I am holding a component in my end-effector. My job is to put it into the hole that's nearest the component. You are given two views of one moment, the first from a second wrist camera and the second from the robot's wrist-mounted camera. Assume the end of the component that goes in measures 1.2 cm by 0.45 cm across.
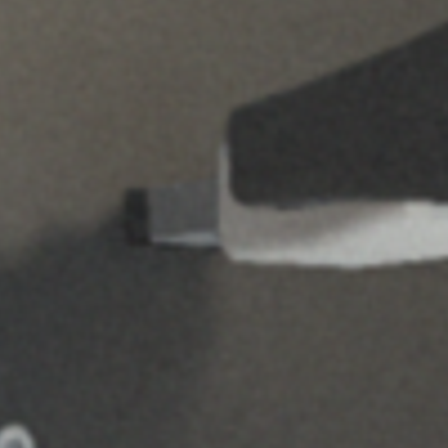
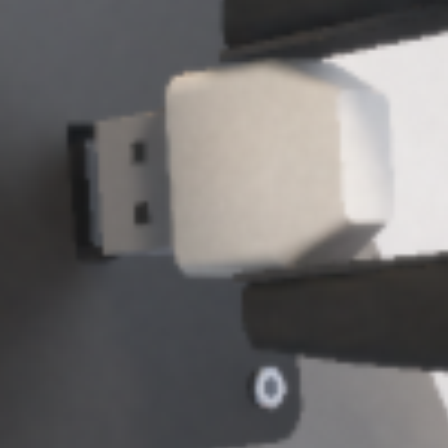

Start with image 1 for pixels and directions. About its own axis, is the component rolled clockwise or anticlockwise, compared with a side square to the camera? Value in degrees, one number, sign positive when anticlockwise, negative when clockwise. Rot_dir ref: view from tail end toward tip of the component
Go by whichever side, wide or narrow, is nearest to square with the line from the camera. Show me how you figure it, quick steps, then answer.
Across its tip, its midline runs from (200, 193) to (201, 244)
Square to the camera, that would run from (197, 193) to (205, 244)
So it's rolled about 10° clockwise
So: -10

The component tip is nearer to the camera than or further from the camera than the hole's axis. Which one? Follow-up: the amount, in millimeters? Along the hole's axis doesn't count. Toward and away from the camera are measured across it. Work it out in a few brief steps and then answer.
Image 1: tip at (201, 218), hole at (179, 220)
Image 2: tip at (116, 189), hole at (93, 192)
Let g be the gap along the axis, d the offset away from image 1's camera, and s the offset downward in image 1
s ≈ 0.2 mm
In image 1 it looks 1.9 mm out along the axis: 0.65 g + 0.76 d = 1.9
In image 2 it looks 0.1 mm across the axis (down is positive): -1.0 d - 0.04 s = 0.1
Solving: g = 3.0 mm, d = -0.1 mm
So: 0.1 mm nearer

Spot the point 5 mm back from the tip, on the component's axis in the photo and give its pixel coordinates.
(238, 213)

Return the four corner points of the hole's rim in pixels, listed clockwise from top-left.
(123, 187), (231, 195), (233, 251), (124, 245)

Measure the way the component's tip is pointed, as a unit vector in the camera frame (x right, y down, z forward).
[-0.72, 0.06, 0.69]

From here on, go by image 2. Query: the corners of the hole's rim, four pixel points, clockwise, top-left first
(66, 121), (109, 123), (119, 260), (76, 262)

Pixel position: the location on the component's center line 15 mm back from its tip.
(233, 173)

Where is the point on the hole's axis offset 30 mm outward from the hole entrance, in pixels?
(337, 153)

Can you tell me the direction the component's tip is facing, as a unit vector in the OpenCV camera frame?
[-0.73, 0.04, 0.68]

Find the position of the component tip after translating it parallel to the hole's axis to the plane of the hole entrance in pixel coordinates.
(94, 192)

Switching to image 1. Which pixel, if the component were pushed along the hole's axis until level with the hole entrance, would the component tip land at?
(179, 222)

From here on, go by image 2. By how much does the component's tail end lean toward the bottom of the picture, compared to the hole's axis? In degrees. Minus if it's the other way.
1
